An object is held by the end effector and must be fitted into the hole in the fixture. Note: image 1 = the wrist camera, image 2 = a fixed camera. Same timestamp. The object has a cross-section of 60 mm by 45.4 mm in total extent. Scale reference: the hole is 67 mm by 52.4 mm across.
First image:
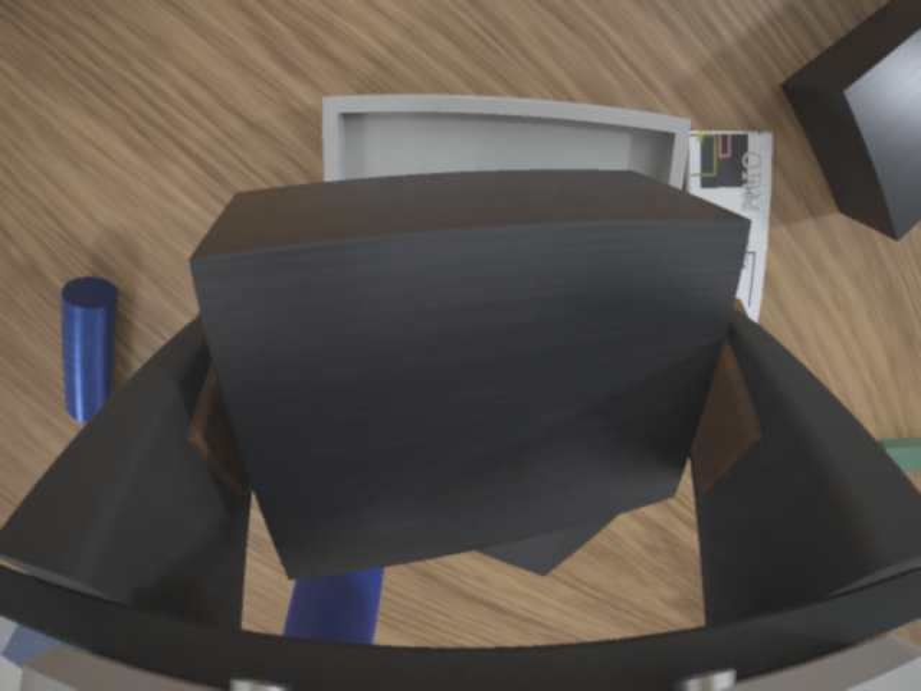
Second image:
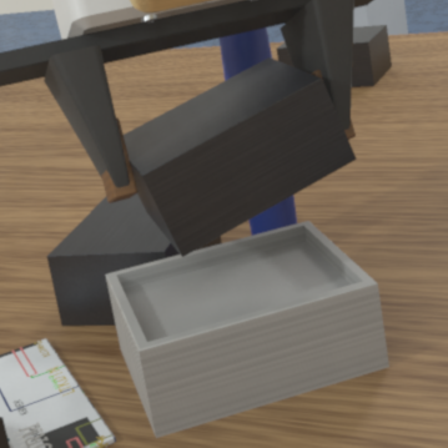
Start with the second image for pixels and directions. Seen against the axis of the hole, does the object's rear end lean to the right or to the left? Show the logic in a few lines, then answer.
Leading end at (247, 188)
20 mm back along its center line: (221, 133)
If it were straight, that would be at (237, 128)
The difference has a component of 16.2 px to the left
At about 3.21 px/mm, that's 16.2 / 3.21 = 5.0 mm
Its rear end leans asin(5.0 / 20) = 14° that way, so its leading end points to the right
Final answer: Left

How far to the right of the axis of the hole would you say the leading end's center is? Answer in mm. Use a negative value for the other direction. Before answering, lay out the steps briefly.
Leading end at (247, 188), hole at (233, 277)
Gap along the axis ≈ 26.6 mm
Pushed straight in, it lands at (259, 265)
Its miss has a component of 28.3 px to the right
Scale that way ≈ 3.13 px/mm
Offset = 28.3 / 3.13 = 9.0 mm
Final answer: 9.0

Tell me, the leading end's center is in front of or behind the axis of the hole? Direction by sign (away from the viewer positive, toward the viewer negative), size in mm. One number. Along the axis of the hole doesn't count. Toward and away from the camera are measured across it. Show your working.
The second image: leading end at (247, 188), hole at (233, 277)
The first image: leading end at (451, 314), hole at (504, 243)
Let g be the gap along the axis, d the offset away from the second image's camera, and s the offset to the right in the second image
s ≈ 9.1 mm
In the second image it looks 26.7 mm out along the axis: 0.91 g + 0.41 d - 0.01 s = 26.7
In the first image it looks 8.7 mm out along the axis: 0.3 g + 0.82 d - 0.48 s = 8.7
Solving: g = 26.7 mm, d = 6.2 mm
Final answer: 6.2

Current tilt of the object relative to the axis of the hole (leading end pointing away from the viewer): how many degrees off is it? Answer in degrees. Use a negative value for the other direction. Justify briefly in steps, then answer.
If it were straight, the object would be seen about 70° from end-on
It's seen about 68° from end-on
Its rear end leans 70 - 68 = 2° toward the viewer, so its leading end points away from the viewer
Final answer: 2

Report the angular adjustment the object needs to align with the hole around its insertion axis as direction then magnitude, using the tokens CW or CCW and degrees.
CW 2

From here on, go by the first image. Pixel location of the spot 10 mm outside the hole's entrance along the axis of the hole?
(508, 259)

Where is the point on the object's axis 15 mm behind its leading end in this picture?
(477, 363)

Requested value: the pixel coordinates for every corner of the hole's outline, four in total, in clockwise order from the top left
(337, 112), (675, 132), (637, 359), (348, 350)

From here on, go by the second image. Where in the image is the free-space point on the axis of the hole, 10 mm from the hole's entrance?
(228, 248)

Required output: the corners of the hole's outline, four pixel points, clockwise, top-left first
(116, 274), (303, 225), (363, 281), (147, 342)

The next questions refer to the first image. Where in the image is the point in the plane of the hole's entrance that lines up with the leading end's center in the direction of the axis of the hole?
(453, 259)

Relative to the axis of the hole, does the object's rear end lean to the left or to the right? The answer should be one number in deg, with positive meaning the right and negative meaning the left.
15

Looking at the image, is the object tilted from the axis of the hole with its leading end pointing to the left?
Yes
